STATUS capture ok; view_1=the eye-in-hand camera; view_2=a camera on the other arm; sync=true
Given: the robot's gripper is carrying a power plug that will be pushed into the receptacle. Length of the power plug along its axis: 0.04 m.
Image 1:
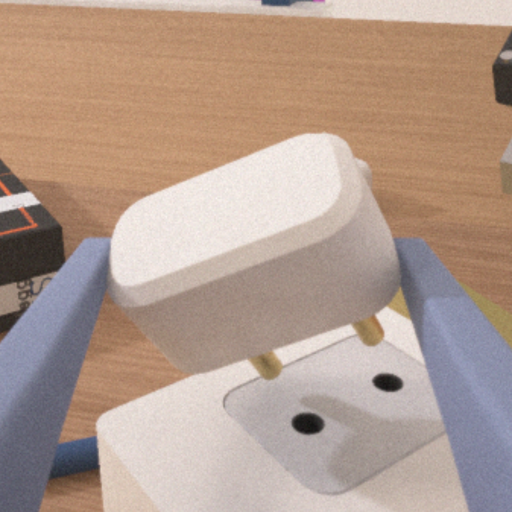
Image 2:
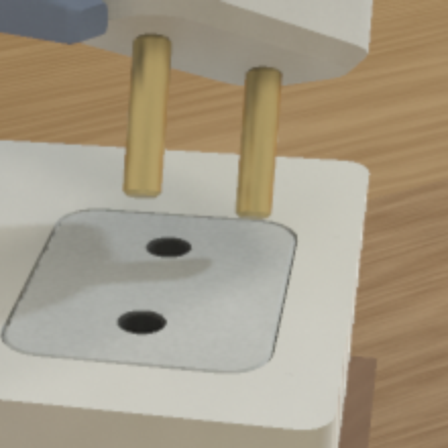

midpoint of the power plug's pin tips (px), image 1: x=322, y=353
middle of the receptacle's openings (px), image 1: x=349, y=402
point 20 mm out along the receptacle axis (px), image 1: x=354, y=302
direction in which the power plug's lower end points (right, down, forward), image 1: [0.41, 0.68, 0.61]
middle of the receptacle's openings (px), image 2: x=155, y=283
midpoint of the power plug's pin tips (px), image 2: x=199, y=207
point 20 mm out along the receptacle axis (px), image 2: x=159, y=121
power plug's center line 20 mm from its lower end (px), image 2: x=212, y=32
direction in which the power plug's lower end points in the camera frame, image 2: [-0.07, 1.00, 0.06]
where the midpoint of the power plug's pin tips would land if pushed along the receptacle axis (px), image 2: x=196, y=274
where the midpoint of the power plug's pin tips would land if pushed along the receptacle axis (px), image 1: x=320, y=395
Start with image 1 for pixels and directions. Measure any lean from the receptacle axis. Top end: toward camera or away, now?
toward
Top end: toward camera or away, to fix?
away
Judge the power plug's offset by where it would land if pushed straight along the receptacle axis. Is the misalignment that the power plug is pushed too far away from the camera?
Yes
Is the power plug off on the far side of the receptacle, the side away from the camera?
Yes
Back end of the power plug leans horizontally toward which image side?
Left
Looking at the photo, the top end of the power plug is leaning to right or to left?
left
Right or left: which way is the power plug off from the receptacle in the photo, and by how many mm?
Left, 5.2 mm
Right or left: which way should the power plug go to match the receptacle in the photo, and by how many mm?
Right, 5.2 mm
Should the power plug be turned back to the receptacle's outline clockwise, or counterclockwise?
counterclockwise
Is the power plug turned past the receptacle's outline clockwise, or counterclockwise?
clockwise
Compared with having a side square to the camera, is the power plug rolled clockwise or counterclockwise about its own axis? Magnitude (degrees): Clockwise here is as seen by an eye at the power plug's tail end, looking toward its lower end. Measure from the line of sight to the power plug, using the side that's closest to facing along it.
clockwise, 21°
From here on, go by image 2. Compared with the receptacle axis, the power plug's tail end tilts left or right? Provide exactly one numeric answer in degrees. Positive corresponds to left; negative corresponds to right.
-2
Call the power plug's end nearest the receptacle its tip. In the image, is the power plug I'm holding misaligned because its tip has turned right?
No
